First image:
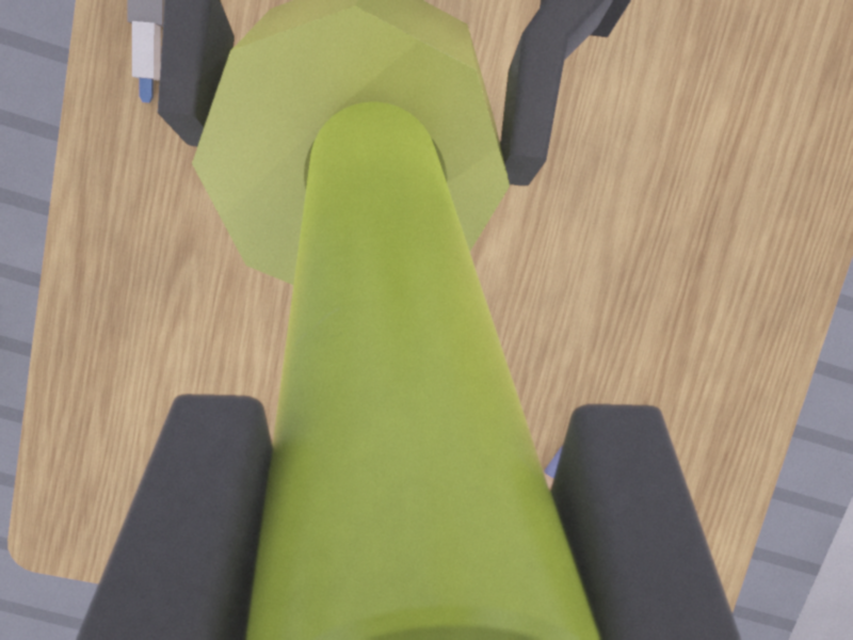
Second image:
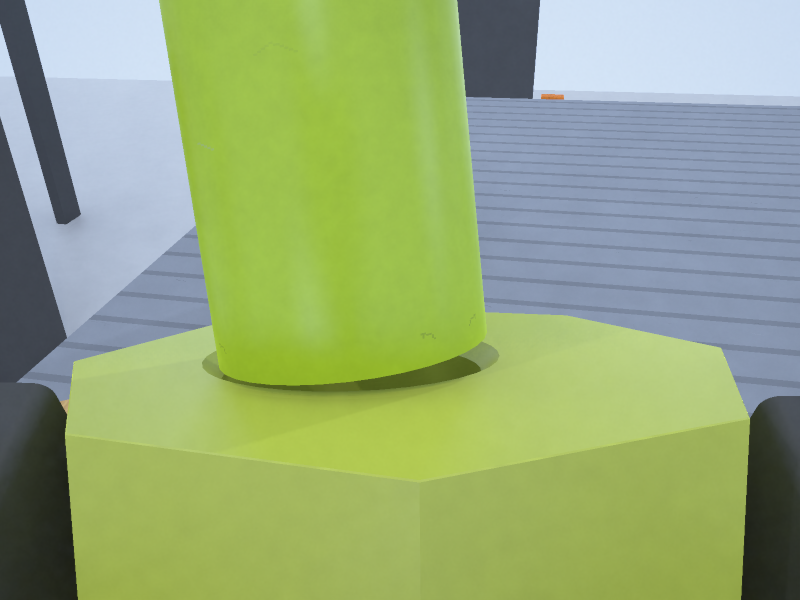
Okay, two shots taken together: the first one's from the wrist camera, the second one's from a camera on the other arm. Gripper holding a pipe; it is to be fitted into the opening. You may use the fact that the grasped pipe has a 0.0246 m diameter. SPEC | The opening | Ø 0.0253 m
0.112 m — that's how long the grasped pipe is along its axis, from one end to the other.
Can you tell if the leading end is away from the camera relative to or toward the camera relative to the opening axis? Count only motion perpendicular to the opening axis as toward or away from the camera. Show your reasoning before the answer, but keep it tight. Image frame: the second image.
The second image: leading end at [353, 342], opening at [352, 353]
The first image: leading end at [374, 165], opening at [375, 181]
Let g be the gap along the axis, d the offset away from the second image's camera, and s the offset to the right in the second image
s ≈ 0.1 mm
In the second image it looks 1.0 mm out along the axis: 0.98 g + 0.2 d = 1.0
In the first image it looks -3.0 mm out along the axis: 0.39 g + 0.91 d + 0.15 s = -3.0
Solving: g = 1.9 mm, d = -4.1 mm
So: Toward
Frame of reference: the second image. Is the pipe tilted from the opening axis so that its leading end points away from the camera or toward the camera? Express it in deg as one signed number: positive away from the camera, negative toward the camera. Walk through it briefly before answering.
If it were straight, the pipe would be seen about 79° from end-on
It's seen about 76° from end-on
Its rear end leans 79 - 76 = 3° toward the camera, so its leading end points away from the camera
So: 3
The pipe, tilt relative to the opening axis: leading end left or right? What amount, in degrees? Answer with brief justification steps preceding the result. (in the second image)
Leading end at [353, 342]
20 mm back along its center line: [325, 121]
If it were straight, that would be at [348, 121]
The difference has a component of 22.4 px left
At about 11.37 px/mm, that's 22.4 / 11.37 = 2.0 mm
Its rear end leans asin(2.0 / 20) = 6° that way, so its leading end points right
So: 6° right
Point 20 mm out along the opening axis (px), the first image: [368, 225]
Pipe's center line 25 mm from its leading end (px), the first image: [378, 214]
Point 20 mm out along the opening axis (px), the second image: [347, 147]
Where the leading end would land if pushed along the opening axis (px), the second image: [354, 362]
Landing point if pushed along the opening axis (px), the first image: [374, 161]
